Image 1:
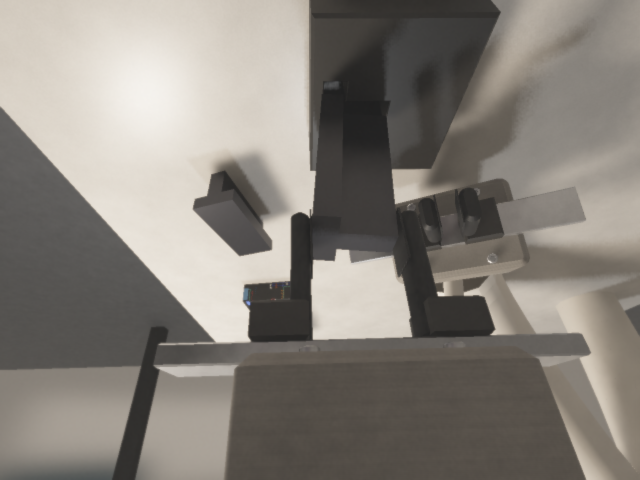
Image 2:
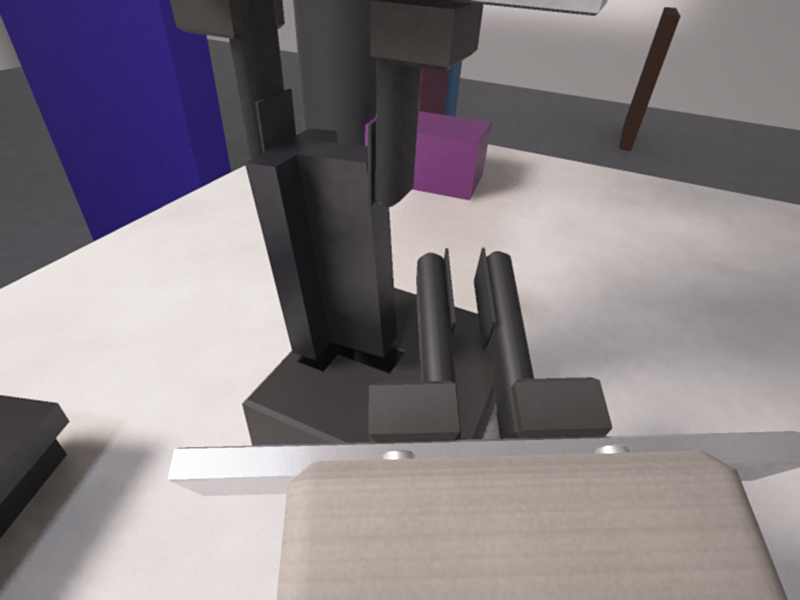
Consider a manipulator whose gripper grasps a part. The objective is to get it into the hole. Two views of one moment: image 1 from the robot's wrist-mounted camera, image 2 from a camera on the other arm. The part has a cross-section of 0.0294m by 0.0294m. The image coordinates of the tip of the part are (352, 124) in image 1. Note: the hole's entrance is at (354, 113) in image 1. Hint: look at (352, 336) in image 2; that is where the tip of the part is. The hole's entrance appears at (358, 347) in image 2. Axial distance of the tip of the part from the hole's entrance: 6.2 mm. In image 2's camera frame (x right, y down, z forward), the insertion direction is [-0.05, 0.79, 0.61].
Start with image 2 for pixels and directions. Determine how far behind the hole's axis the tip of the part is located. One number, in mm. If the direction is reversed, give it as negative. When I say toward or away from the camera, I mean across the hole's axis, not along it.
-1
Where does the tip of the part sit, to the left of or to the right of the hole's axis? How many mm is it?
2 mm left
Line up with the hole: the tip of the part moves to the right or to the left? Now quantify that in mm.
2 mm right
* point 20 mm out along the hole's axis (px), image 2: (358, 303)
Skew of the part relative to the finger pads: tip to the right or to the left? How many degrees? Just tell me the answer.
5° right
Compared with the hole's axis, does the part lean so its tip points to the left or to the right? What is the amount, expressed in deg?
5° right
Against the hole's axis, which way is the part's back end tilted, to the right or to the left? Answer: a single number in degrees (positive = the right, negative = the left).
-5
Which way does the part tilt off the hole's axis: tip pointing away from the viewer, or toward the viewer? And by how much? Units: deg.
1° toward
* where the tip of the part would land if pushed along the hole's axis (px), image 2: (352, 349)
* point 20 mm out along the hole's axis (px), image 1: (359, 141)
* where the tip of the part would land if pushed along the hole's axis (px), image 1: (351, 116)
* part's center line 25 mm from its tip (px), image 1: (352, 162)
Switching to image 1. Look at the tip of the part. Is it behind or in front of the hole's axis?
behind
